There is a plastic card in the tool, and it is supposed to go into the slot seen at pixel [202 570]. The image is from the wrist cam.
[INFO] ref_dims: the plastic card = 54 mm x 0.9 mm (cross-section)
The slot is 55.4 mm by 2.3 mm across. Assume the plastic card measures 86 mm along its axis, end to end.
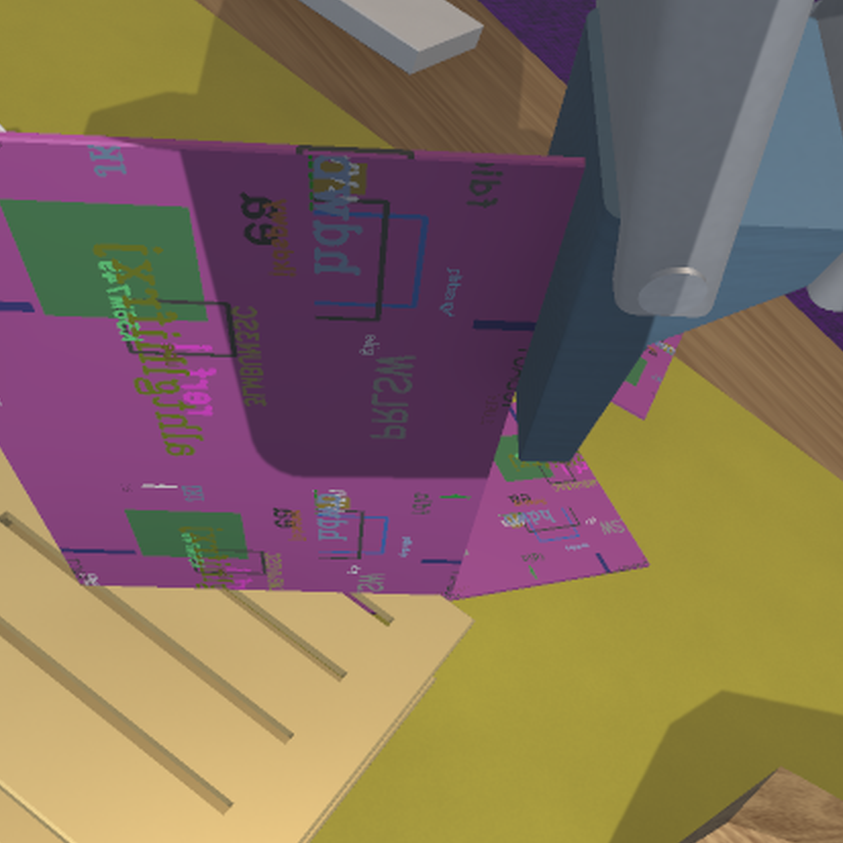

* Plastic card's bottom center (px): [267, 588]
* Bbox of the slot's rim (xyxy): [63, 465, 347, 681]
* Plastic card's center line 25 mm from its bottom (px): [257, 514]
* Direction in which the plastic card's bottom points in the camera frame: [-0.05, 0.40, 0.91]
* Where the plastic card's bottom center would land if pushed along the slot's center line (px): [254, 621]
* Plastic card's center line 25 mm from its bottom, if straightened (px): [310, 475]
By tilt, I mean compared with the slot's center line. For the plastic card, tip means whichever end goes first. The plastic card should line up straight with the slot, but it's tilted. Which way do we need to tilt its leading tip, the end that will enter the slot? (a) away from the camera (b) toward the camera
b
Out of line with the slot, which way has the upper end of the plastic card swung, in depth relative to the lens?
Toward the lens
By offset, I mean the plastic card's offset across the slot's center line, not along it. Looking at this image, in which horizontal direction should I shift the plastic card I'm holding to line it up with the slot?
To the left.
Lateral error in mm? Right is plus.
10.1 mm
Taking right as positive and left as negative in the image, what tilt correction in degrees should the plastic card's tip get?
-11.2°
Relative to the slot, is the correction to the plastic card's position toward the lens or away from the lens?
Away from the lens
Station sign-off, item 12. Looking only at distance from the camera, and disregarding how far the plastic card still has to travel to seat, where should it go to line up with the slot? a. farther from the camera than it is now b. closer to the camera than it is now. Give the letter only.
a
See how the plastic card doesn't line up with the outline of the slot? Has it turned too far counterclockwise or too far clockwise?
counterclockwise
